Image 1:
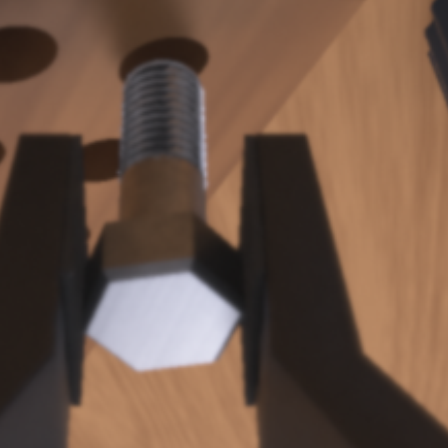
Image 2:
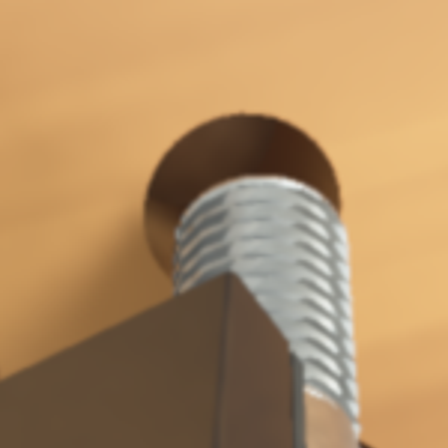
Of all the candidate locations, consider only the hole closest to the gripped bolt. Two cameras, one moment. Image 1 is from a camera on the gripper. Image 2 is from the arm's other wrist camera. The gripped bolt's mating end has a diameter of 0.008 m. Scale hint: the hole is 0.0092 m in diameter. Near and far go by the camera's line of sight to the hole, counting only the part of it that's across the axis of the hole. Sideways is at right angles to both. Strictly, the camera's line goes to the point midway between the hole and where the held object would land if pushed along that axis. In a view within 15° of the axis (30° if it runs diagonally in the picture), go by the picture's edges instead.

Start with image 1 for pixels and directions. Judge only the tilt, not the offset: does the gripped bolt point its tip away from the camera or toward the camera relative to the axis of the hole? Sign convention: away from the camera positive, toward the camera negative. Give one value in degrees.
20.1
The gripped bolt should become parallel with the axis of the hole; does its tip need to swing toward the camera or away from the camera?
toward
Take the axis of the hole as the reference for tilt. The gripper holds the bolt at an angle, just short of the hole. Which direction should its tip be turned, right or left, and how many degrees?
Left, 8.7 degrees
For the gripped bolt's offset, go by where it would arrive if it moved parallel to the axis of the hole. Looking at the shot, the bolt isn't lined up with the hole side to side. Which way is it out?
Left
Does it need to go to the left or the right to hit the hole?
right
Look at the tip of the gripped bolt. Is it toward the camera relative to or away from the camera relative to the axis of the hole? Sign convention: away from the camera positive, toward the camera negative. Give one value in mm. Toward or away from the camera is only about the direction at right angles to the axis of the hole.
0
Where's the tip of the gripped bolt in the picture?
[162, 89]
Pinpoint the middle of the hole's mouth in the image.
[163, 65]
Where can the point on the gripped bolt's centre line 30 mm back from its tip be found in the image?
[162, 320]
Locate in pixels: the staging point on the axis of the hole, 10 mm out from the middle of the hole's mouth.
[185, 149]
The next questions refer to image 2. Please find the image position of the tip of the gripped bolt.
[260, 242]
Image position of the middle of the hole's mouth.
[242, 211]
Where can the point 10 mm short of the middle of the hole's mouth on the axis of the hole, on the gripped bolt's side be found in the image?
[281, 276]
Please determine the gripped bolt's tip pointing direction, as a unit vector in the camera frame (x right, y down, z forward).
[0.00, -0.67, 0.75]
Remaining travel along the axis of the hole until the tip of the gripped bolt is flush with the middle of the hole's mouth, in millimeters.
3 mm
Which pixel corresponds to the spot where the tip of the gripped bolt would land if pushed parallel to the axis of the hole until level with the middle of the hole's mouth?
[249, 224]
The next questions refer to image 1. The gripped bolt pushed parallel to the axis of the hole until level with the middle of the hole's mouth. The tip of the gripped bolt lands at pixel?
[156, 65]
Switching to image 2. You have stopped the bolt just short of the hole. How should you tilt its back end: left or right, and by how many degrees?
Right, 17.3°
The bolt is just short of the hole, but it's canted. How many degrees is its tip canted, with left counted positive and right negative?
-17.3°
